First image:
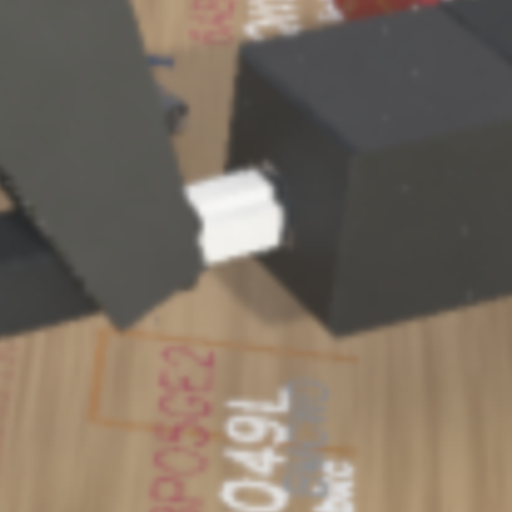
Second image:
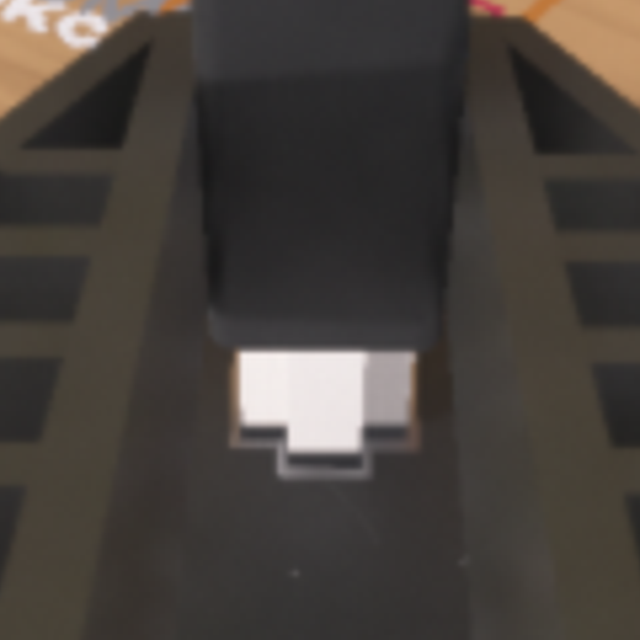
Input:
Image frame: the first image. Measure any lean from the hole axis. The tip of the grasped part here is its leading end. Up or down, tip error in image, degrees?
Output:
Up 2°

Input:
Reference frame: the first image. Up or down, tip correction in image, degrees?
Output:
Down 2°

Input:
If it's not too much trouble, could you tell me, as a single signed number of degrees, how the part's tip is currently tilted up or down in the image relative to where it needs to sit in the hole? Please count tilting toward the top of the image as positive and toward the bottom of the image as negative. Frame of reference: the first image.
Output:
+2°
